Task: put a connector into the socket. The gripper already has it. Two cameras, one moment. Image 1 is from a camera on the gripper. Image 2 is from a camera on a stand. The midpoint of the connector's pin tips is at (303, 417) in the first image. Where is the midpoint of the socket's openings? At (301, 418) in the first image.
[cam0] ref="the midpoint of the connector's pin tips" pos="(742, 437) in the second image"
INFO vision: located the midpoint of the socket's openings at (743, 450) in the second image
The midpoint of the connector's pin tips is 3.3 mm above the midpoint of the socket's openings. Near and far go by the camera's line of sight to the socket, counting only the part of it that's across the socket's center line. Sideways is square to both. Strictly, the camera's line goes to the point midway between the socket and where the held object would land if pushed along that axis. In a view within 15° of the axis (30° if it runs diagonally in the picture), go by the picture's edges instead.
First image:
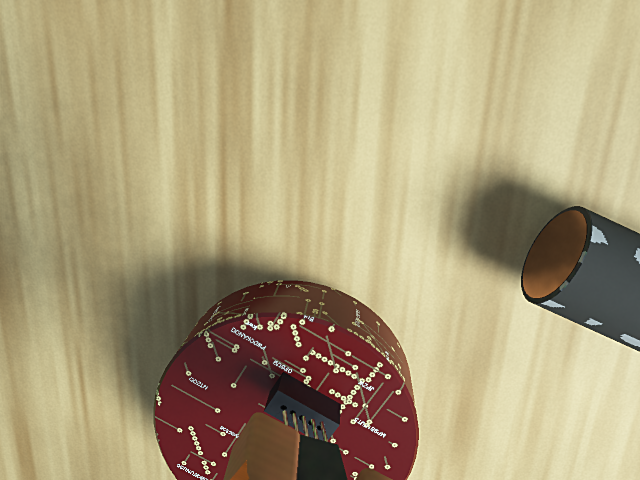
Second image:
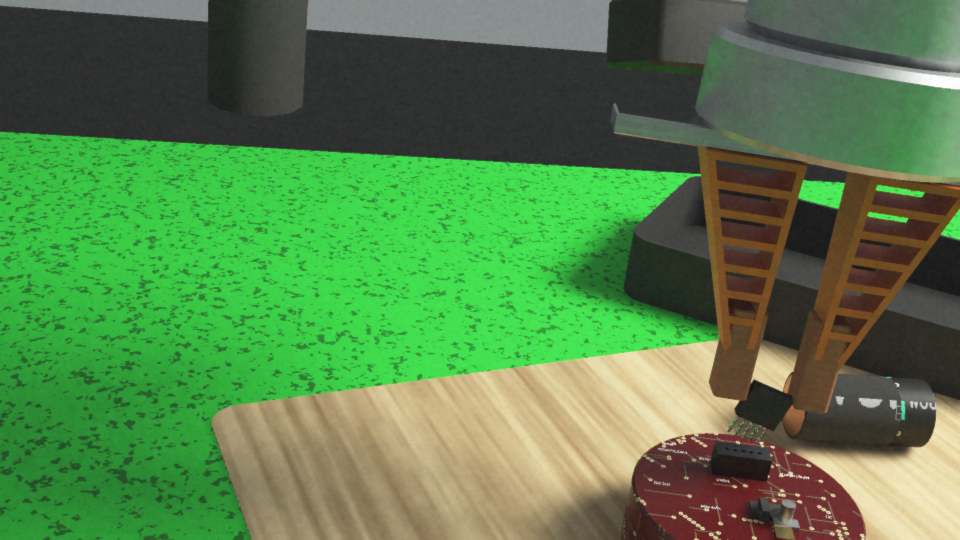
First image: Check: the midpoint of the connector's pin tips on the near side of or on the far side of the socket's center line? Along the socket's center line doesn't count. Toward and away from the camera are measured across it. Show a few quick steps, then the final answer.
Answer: The first image: tip at (303, 417), socket at (301, 418)
The second image: tip at (742, 437), socket at (743, 450)
Let g be the gap along the axis, d the offset away from the first image's camera, and s the offset to the right in the first image
s ≈ 0.4 mm
In the first image it looks -0.2 mm out along the axis: 0.62 g + 0.78 d = -0.2
In the second image it looks 4.1 mm out along the axis: 0.85 g - 0.42 d + 0.32 s = 4.1
Solving: g = 3.3 mm, d = -2.9 mm
So: near side

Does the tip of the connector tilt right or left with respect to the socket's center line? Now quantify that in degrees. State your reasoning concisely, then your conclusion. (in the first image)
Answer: Tip at (303, 417)
10 mm back along its center line: (310, 452)
If it were straight, that would be at (297, 447)
The difference has a component of 13.3 px right
At about 4.63 px/mm, that's 13.3 / 4.63 = 2.9 mm
Its back end leans asin(2.9 / 10) = 17° that way, so its tip points left
So: left, 17°

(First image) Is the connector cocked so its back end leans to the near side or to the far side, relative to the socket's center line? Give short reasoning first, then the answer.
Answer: Tip at (303, 417)
10 mm back along its center line: (310, 452)
If it were straight, that would be at (297, 447)
The difference has a component of 4.2 px to the far side
At about 3.78 px/mm, that's 4.2 / 3.78 = 1.1 mm
Its back end leans asin(1.1 / 10) = 6° that way, so its tip points to the near side
So: far side

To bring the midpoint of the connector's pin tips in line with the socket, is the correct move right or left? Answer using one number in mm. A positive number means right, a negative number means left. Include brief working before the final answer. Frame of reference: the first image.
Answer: Tip at (303, 417), socket at (301, 418)
Gap along the axis ≈ 3.3 mm
Pushed straight in, it lands at (304, 408)
Its miss has a component of 1.6 px right
Scale that way ≈ 4.13 px/mm
Offset = 1.6 / 4.13 = 0.4 mm
So: -0.4
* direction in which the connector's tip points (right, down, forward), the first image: [-0.18, -0.44, 0.88]
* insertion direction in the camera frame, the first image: [0.09, -0.30, 0.95]
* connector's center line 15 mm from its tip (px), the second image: (766, 401)
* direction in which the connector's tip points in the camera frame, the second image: [-0.40, 0.82, 0.41]
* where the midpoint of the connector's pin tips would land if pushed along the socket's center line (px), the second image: (740, 445)
